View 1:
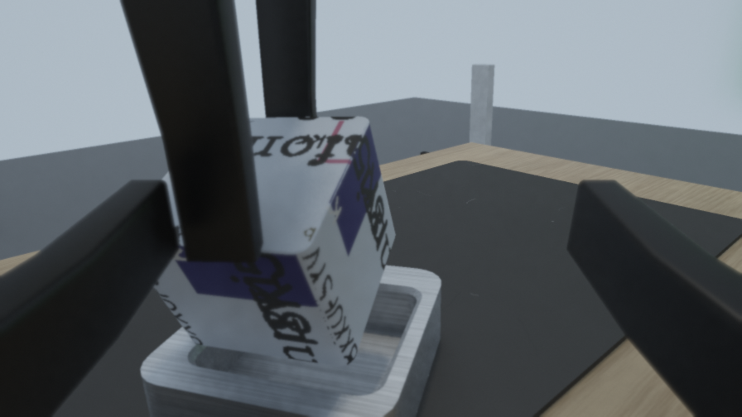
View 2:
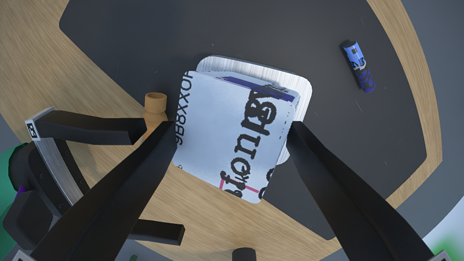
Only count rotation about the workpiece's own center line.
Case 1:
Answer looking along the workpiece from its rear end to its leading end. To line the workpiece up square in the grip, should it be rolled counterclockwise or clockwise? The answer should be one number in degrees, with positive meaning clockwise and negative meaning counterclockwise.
-14
